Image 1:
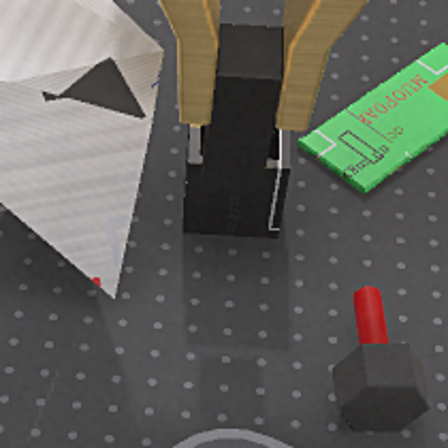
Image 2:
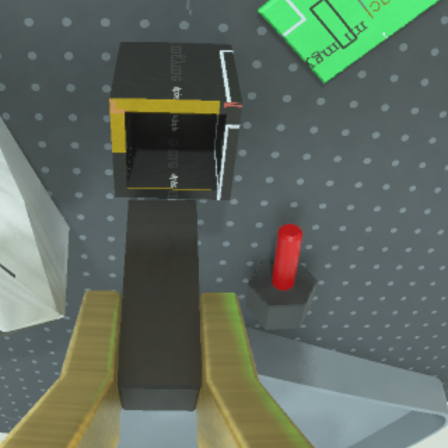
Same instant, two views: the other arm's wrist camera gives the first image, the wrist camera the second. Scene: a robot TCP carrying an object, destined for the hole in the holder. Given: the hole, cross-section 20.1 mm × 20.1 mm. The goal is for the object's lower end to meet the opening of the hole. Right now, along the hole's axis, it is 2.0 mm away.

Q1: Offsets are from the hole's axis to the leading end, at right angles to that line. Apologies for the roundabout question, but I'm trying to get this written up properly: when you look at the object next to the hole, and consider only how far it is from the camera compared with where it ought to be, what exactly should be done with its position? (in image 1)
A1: Move it farther from the camera
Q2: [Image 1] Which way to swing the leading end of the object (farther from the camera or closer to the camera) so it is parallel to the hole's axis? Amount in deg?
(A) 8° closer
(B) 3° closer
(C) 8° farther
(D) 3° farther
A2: A
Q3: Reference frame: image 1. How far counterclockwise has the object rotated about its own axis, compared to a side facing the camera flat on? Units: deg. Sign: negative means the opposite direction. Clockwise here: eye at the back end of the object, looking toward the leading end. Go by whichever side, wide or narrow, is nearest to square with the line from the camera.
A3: 6
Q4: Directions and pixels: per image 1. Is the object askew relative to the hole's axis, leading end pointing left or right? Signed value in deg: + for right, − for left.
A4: -1
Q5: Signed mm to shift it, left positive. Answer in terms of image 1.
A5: -0.9 mm
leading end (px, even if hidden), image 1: (231, 171)
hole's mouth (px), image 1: (240, 129)
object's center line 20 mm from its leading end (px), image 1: (239, 117)
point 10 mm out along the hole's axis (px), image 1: (244, 98)
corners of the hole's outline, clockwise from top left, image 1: (202, 99), (279, 104), (279, 159), (199, 155)
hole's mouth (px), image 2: (174, 153)
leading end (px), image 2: (162, 218)
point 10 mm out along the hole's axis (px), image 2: (174, 184)
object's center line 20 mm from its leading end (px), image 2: (160, 296)
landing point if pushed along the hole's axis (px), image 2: (162, 212)
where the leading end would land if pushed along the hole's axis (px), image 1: (230, 177)
